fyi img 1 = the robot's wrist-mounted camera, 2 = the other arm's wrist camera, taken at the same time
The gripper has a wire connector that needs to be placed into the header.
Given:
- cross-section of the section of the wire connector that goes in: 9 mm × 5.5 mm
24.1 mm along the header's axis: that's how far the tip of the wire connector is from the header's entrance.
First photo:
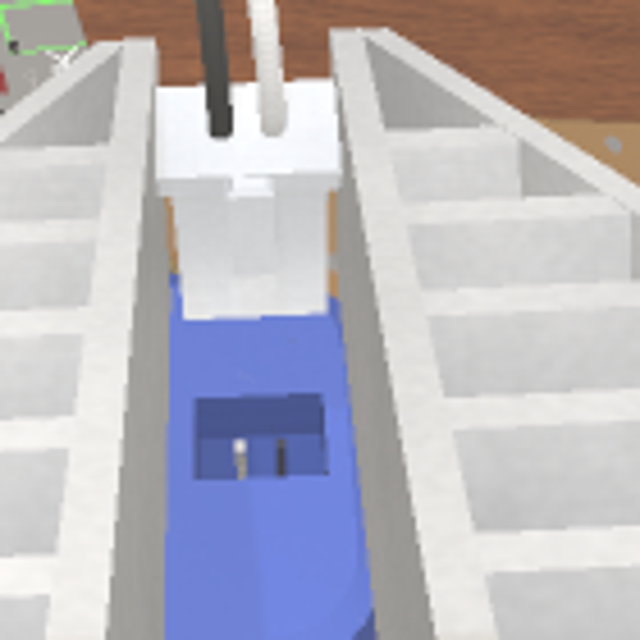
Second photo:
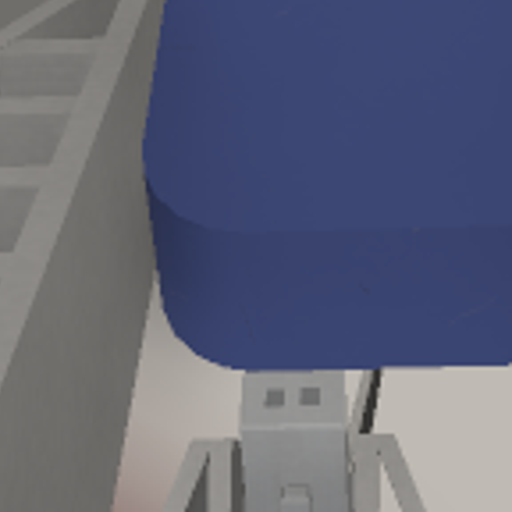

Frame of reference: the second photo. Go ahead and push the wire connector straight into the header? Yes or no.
Yes. It's lined up and straight, so guide it straight in.

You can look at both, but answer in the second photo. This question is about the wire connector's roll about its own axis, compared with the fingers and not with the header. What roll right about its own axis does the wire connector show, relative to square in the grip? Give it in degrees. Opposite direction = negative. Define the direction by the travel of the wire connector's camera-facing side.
0

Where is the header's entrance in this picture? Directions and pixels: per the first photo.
(260, 436)

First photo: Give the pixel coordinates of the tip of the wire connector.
(253, 278)

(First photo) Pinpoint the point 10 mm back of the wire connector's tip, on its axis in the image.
(250, 199)

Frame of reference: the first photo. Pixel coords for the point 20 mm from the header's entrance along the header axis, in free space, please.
(254, 307)

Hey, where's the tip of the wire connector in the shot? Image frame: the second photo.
(292, 397)

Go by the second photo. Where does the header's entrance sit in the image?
(279, 206)

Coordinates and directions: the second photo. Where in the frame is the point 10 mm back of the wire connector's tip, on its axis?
(297, 466)

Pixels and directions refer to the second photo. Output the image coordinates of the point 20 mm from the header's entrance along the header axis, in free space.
(291, 367)

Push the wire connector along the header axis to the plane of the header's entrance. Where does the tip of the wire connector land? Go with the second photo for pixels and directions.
(278, 206)

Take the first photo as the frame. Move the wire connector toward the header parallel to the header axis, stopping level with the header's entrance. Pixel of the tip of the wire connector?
(261, 436)
